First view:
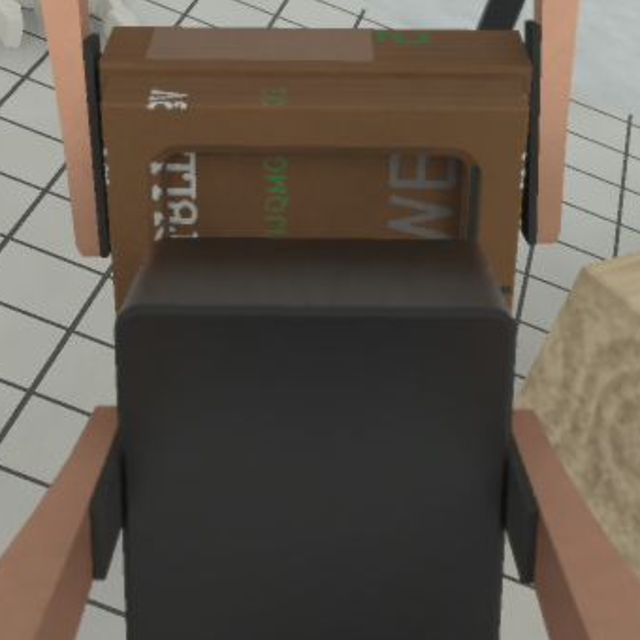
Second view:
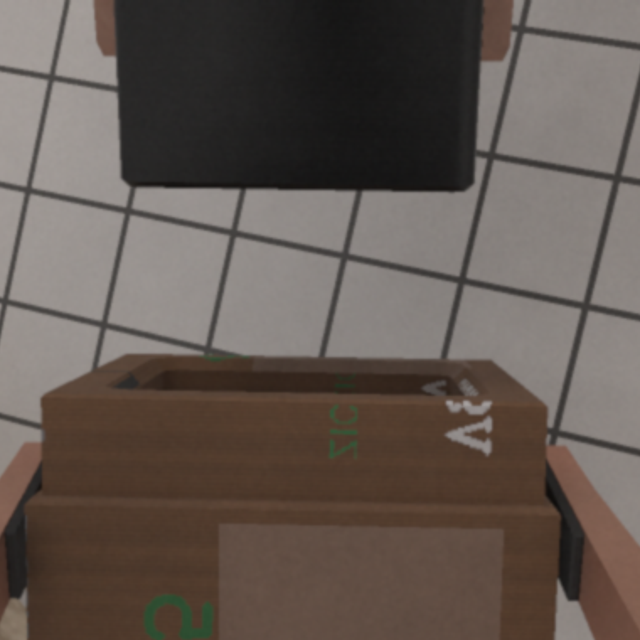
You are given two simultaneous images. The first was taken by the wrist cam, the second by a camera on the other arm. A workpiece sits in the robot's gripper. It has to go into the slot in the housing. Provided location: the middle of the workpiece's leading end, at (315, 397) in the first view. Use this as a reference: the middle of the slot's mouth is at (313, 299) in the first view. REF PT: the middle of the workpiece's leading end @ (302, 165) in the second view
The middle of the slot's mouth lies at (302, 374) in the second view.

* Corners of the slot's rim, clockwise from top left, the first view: (157, 157), (471, 160), (453, 427), (171, 424)
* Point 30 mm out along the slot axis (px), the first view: (312, 419)
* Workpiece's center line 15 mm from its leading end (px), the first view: (314, 443)
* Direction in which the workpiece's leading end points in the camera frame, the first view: [0.00, -0.35, 0.94]
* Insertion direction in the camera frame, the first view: [0.00, -0.53, 0.85]
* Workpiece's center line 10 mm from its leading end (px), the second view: (303, 77)
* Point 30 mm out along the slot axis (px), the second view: (306, 119)
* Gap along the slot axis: 2.48 cm
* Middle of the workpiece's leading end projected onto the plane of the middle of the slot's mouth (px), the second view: (299, 373)
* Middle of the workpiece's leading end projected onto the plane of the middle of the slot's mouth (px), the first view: (316, 300)
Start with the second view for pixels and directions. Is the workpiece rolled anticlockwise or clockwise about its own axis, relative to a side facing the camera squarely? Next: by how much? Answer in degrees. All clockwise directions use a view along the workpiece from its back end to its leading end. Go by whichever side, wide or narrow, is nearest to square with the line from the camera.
2° clockwise
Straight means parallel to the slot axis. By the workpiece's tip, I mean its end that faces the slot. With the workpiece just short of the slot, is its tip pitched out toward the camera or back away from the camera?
Back away from the camera
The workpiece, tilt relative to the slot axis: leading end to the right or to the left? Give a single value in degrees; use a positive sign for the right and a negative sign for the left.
0
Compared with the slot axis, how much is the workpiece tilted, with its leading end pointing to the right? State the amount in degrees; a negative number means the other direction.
0
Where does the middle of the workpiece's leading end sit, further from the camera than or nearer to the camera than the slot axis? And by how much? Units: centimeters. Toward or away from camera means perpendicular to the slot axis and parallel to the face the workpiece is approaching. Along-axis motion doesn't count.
0.02 cm further
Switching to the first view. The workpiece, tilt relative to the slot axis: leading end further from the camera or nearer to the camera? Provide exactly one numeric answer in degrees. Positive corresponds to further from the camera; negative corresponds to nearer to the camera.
12
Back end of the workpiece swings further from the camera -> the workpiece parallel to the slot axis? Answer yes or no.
Yes
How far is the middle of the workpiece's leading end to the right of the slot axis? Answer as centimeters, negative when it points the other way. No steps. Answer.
0.03
